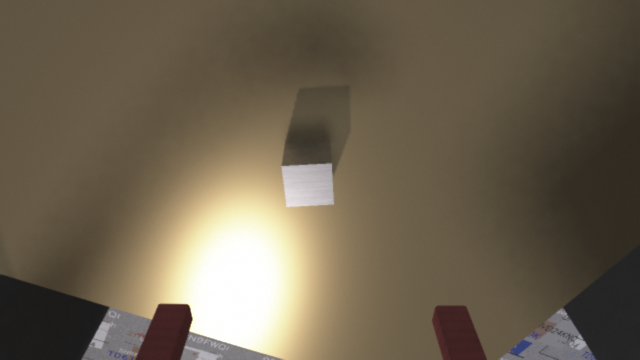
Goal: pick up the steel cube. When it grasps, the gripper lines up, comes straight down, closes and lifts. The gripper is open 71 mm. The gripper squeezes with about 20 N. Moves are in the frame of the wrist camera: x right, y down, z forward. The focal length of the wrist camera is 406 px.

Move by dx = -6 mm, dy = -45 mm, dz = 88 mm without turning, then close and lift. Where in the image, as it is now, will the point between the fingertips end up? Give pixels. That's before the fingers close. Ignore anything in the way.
(304, 168)

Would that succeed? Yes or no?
Yes

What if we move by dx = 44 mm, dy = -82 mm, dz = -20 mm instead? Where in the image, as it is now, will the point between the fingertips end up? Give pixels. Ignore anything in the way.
(489, 4)
